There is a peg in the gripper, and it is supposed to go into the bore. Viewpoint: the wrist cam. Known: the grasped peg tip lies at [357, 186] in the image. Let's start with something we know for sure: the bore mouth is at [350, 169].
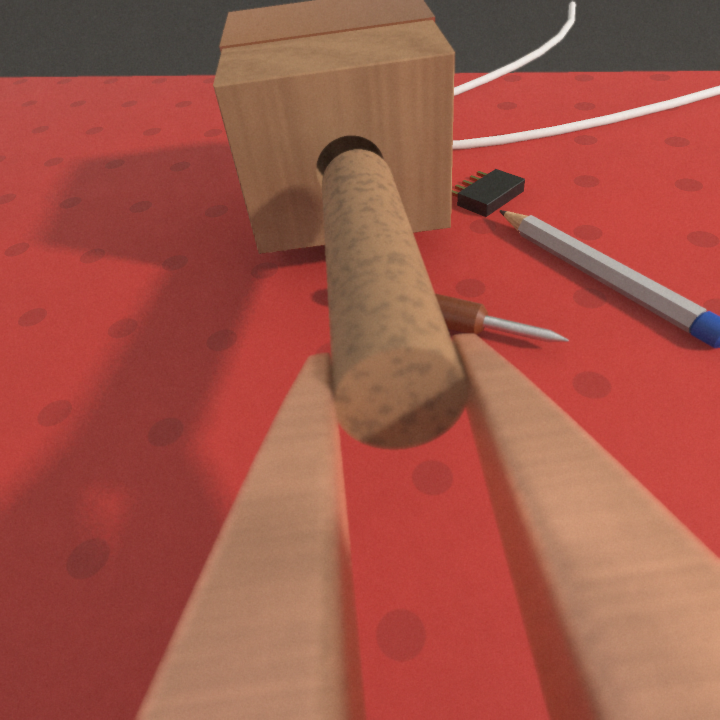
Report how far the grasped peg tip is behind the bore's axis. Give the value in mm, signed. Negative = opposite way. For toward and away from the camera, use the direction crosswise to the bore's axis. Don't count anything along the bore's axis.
0
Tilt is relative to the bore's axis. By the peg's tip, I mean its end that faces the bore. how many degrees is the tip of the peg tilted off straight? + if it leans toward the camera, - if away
-8°
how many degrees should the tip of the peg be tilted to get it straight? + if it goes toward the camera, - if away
+8°
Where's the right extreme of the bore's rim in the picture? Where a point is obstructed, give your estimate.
[384, 162]
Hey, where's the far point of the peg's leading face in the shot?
[363, 219]
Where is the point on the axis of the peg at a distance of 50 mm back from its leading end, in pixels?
[372, 258]
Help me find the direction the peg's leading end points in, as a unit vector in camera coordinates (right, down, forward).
[-0.07, -0.60, 0.80]
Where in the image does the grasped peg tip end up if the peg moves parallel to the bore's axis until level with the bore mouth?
[354, 168]
